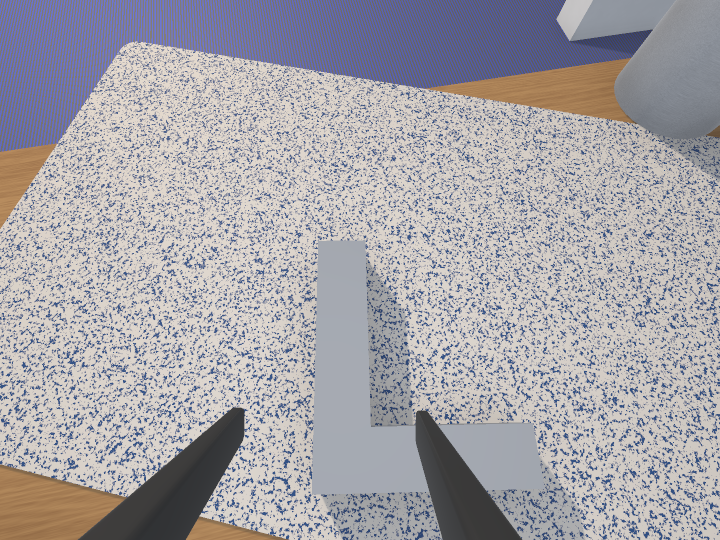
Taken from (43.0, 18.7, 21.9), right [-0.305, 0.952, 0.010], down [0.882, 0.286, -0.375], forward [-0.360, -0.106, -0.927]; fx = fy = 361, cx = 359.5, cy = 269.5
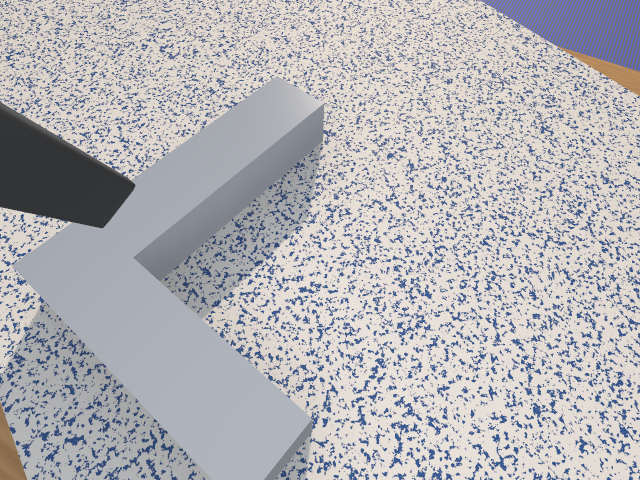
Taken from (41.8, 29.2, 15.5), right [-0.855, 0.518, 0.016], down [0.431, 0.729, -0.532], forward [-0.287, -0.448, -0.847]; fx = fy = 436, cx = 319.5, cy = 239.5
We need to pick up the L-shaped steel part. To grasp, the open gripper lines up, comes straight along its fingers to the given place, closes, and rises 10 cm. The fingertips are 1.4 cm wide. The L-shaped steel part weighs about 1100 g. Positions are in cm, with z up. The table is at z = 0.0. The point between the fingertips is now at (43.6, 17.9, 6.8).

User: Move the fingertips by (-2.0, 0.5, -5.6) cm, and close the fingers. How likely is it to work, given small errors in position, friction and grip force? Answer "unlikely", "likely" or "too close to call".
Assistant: too close to call

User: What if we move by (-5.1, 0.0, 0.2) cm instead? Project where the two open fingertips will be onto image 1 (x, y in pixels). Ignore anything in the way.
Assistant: (292, 300) and (445, 303)

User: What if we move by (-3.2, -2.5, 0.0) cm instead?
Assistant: (220, 325) and (376, 328)

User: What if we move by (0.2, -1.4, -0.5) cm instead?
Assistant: (213, 415) and (378, 417)

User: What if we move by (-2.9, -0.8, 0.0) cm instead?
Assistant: (256, 345) and (415, 347)

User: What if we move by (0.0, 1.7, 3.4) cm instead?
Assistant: (262, 443) and (488, 447)

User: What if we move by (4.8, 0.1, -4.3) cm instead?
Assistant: (229, 533) and (377, 535)

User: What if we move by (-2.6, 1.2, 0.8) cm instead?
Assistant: (293, 364) and (464, 367)

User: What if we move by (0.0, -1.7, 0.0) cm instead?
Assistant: (205, 408) and (374, 411)
